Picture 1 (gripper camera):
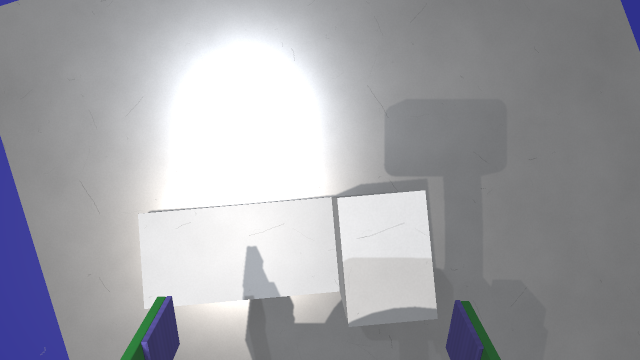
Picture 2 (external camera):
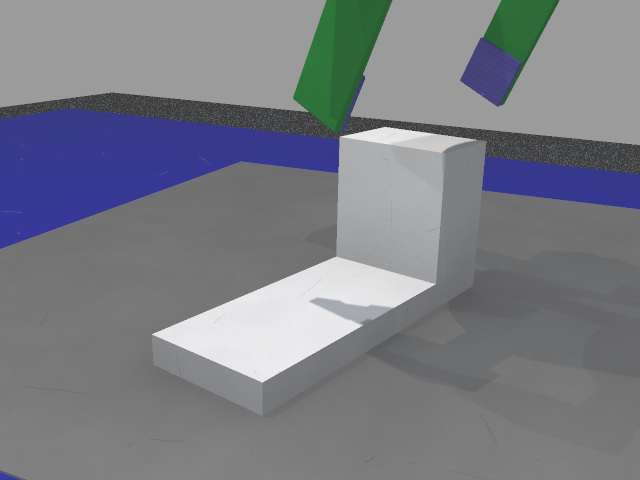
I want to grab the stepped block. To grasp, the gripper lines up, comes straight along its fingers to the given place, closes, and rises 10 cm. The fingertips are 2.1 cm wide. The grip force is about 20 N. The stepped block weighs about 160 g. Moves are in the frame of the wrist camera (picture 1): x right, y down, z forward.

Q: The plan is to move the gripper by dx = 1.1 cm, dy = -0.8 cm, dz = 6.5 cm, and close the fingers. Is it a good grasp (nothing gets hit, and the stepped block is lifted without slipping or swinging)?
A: Yes.

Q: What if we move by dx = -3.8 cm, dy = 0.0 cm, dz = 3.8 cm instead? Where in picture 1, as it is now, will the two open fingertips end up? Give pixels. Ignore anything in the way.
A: (123, 287) and (334, 290)

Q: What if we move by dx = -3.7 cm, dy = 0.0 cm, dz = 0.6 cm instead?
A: (78, 313) and (338, 317)

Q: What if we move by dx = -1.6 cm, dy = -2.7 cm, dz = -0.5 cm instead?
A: (120, 243) and (406, 248)

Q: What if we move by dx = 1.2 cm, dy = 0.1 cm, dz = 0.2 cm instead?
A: (215, 319) and (483, 323)
